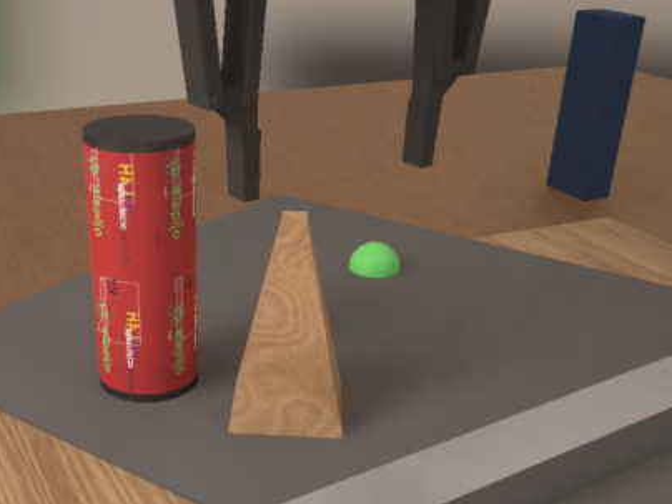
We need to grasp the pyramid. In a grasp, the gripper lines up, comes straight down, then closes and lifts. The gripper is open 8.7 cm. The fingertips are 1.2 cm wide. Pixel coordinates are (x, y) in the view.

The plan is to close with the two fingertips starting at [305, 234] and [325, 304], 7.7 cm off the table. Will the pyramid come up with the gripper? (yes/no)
yes
